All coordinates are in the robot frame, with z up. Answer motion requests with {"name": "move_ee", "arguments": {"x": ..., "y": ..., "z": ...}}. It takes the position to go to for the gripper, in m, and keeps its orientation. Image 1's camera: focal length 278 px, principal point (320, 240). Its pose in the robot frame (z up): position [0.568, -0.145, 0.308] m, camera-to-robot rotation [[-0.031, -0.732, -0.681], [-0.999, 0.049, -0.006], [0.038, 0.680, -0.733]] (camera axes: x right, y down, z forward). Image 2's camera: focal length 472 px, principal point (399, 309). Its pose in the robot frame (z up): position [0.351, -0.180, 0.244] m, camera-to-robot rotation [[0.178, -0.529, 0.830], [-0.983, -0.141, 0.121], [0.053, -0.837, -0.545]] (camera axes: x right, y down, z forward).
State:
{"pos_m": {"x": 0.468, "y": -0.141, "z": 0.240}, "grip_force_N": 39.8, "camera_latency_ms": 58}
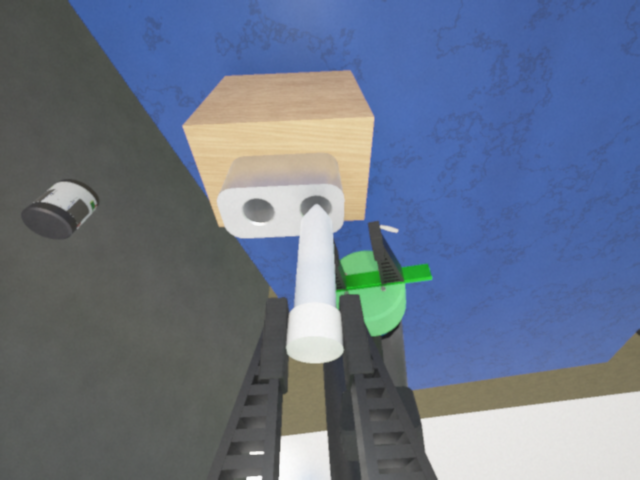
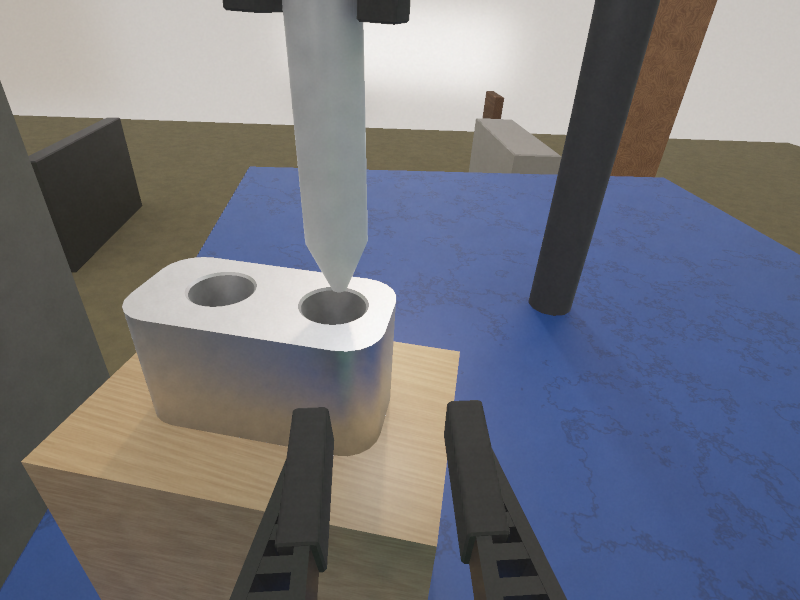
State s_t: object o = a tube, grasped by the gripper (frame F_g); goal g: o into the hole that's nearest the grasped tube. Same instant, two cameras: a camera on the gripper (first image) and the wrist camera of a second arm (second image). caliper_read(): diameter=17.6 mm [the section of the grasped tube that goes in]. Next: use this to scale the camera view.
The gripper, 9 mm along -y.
{"name": "move_ee", "arguments": {"x": 0.468, "y": -0.150, "z": 0.240}}

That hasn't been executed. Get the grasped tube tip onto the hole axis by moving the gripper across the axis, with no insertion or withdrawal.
{"name": "move_ee", "arguments": {"x": 0.464, "y": -0.140, "z": 0.240}}
